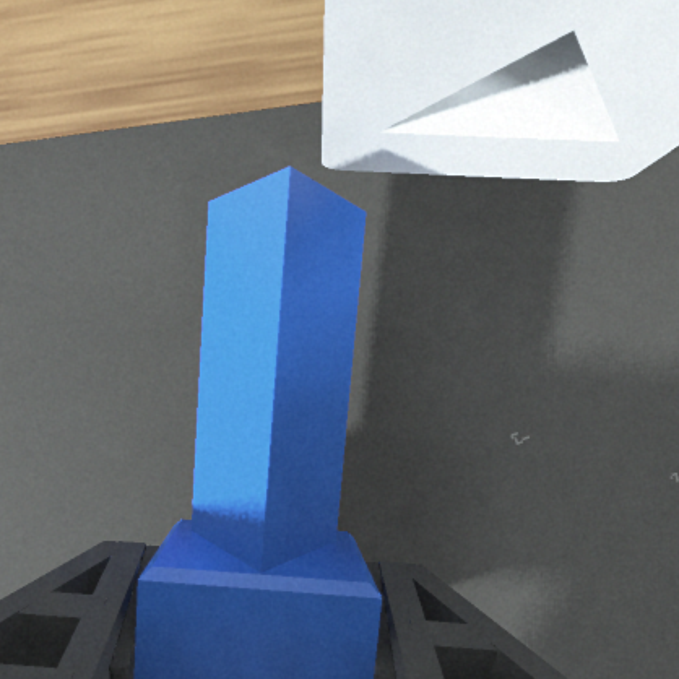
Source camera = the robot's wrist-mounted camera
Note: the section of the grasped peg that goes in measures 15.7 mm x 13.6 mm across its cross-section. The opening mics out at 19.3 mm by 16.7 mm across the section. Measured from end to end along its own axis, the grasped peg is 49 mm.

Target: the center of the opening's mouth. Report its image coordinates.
[517, 109]
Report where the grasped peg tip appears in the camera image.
[288, 195]
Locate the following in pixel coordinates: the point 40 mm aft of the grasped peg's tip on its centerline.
[258, 605]
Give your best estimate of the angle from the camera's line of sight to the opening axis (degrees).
69 deg
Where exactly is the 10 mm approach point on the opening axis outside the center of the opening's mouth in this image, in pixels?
[500, 249]
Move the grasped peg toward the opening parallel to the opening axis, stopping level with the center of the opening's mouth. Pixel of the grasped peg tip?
[291, 150]
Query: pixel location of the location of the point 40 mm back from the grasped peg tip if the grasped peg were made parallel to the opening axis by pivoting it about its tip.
[257, 609]
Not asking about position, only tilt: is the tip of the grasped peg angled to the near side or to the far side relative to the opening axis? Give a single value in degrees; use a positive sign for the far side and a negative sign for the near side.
-1
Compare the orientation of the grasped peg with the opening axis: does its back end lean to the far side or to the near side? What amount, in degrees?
far side, 1 deg
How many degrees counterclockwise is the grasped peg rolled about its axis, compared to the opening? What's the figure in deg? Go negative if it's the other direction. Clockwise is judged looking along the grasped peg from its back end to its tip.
-4
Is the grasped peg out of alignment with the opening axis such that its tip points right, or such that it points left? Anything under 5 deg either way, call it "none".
none
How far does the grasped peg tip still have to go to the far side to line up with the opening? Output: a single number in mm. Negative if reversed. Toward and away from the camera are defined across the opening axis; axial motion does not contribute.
-9.5
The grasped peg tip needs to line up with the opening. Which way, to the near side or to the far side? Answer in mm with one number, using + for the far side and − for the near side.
-9.5
